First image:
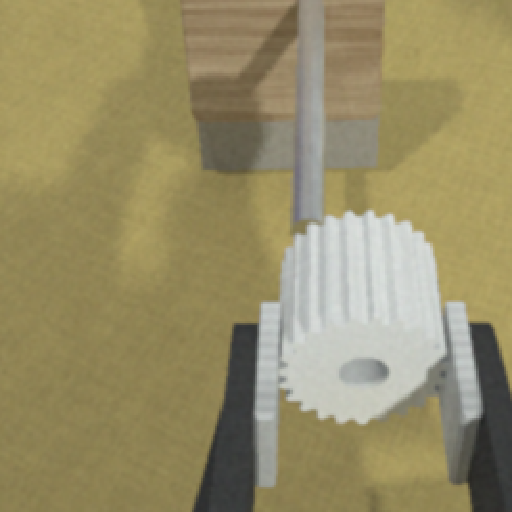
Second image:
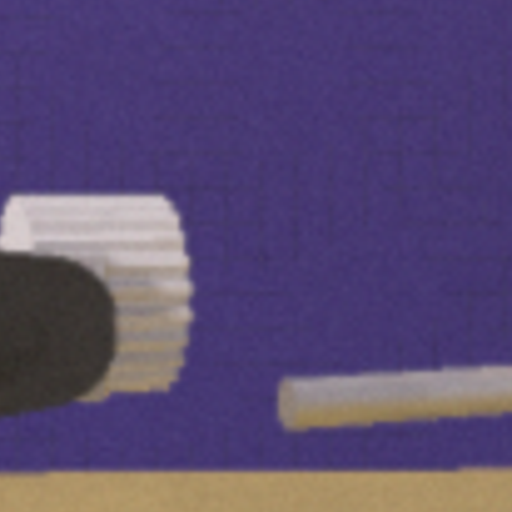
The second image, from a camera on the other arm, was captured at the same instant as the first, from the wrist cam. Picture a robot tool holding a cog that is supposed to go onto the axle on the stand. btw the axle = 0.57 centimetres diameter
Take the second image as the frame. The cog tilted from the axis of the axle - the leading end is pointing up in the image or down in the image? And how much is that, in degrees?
0.0°
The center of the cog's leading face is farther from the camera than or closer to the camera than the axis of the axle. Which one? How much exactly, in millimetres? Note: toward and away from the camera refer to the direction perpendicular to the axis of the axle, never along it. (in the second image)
closer, 8.4 mm
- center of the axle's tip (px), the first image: (307, 231)
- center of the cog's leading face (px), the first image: (358, 264)
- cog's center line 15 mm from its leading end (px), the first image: (363, 371)
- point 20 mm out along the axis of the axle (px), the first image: (306, 346)
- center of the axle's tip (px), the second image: (287, 404)
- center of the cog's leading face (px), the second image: (159, 292)
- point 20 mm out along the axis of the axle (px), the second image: (121, 416)
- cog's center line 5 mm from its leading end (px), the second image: (113, 293)
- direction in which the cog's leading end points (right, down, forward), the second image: [0.91, 0.00, 0.42]
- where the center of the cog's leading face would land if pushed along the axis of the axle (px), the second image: (311, 287)
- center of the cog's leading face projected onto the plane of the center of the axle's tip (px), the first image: (353, 167)
